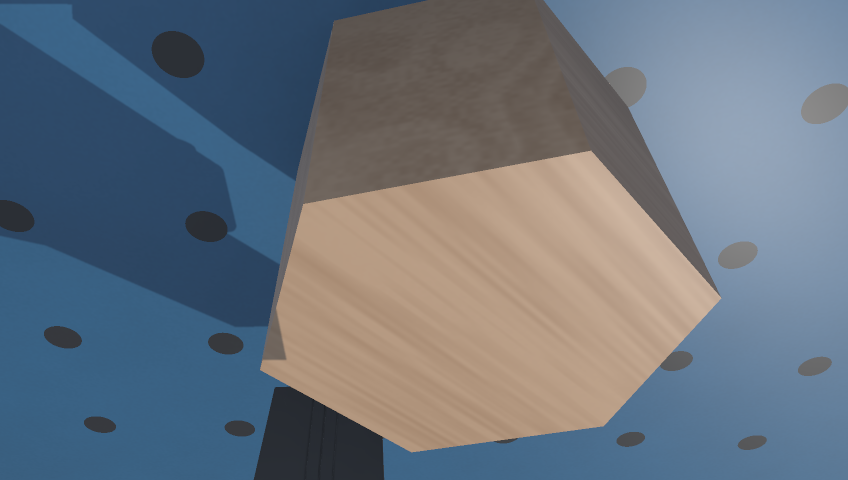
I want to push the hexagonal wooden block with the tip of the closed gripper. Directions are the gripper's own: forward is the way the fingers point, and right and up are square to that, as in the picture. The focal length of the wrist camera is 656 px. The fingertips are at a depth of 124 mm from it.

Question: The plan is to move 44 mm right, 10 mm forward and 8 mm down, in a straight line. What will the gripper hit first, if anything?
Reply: Nothing

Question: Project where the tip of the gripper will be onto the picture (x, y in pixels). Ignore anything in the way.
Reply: (546, 378)

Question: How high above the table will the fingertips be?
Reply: 5 mm
